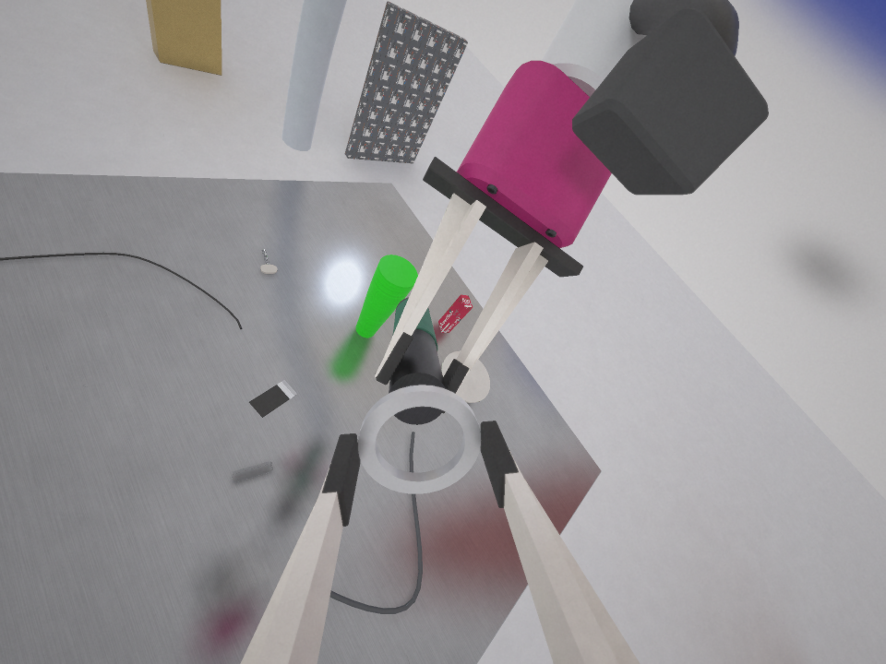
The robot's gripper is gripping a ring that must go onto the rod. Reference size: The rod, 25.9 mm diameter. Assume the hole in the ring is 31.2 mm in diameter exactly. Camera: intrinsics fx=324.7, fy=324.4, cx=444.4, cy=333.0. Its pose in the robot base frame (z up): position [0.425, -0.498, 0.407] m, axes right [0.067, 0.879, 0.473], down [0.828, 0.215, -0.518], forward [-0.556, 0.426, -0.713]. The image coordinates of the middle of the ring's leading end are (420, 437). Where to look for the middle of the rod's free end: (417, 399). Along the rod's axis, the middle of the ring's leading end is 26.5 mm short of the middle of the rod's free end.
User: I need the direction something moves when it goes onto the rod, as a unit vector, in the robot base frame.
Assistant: [-0.80, 0.23, -0.55]
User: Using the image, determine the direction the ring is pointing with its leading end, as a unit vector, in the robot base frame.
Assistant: [-0.80, 0.23, -0.55]
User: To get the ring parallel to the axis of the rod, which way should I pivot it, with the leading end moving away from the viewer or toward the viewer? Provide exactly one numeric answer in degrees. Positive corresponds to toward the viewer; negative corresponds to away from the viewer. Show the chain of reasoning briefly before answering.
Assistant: If it were straight, the ring would be seen about 37° from end-on
It's seen about 37° from end-on
Its back end leans 37 - 37 = 0°
Final answer: 0
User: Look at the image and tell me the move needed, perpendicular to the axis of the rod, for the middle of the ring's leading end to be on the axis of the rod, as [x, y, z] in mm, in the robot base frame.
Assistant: [0.0, 0.0, 0.0]
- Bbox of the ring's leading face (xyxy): [360, 385, 478, 484]
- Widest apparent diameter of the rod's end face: 60 px
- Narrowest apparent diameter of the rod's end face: 52 px
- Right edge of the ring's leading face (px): (478, 432)
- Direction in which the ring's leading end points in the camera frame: [-0.11, -0.32, 0.94]
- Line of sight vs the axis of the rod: 30°
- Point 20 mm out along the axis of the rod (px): (419, 426)
